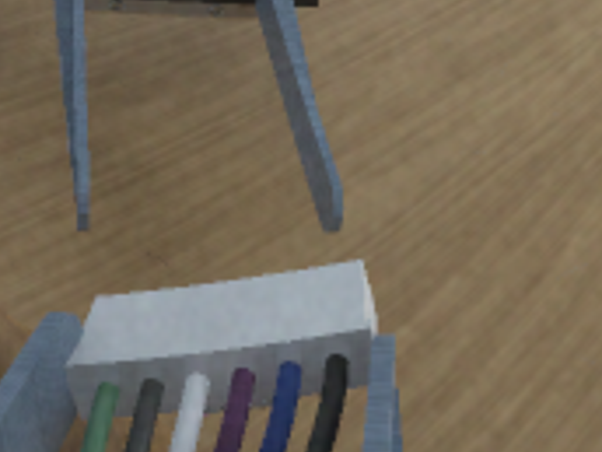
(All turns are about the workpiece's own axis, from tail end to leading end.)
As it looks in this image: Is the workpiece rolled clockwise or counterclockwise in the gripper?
Counterclockwise
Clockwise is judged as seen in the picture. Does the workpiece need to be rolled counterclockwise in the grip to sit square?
No
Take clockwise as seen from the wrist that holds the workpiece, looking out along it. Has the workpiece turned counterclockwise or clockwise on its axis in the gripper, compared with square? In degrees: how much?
11° counterclockwise
